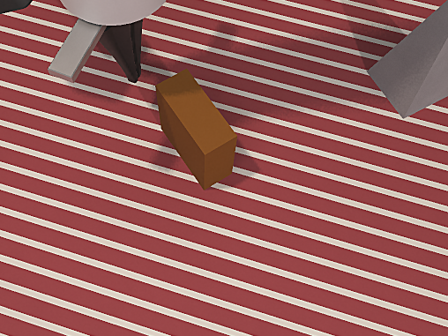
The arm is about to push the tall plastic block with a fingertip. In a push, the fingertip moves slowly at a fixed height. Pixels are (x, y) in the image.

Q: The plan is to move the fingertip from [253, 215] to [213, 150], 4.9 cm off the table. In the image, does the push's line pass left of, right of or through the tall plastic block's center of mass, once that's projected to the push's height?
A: Through it

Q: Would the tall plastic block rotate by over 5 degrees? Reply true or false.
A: false
